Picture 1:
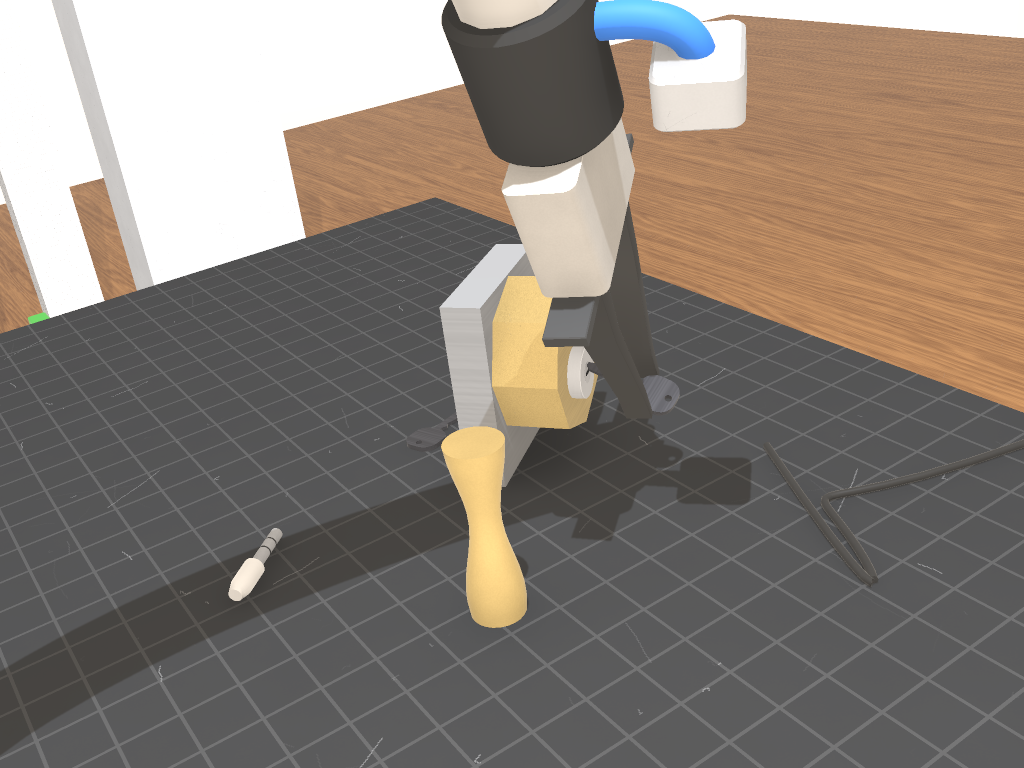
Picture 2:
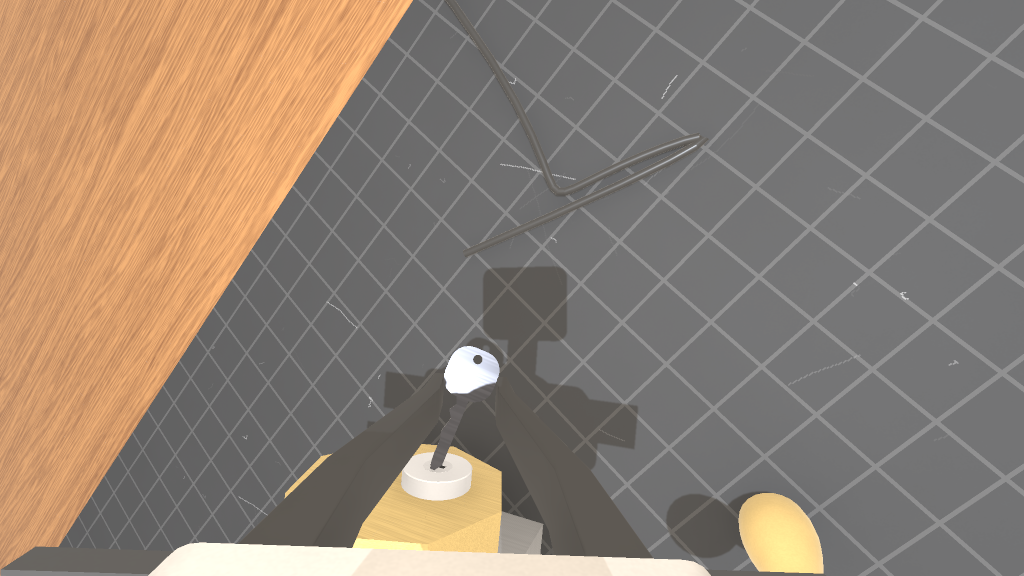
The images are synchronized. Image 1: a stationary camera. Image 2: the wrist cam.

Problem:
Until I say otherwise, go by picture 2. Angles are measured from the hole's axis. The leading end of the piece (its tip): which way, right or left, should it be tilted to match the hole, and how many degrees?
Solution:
Right, 18°
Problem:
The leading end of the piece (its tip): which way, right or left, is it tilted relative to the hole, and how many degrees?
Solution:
Left, 18°
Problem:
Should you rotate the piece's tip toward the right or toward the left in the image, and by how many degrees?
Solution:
Toward the right, 18°
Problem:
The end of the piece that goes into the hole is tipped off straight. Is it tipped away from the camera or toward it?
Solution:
toward
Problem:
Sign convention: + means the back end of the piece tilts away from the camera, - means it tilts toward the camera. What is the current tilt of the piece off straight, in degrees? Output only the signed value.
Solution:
+11
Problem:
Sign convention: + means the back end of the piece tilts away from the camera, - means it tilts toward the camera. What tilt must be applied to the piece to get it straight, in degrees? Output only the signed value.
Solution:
-11
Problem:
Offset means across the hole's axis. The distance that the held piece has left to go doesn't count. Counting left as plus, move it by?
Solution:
-2 mm
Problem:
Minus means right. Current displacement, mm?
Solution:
2 mm
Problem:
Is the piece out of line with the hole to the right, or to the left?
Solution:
left
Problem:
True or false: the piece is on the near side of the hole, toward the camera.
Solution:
True
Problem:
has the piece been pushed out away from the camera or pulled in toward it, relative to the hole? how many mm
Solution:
pulled in toward the camera, 4 mm
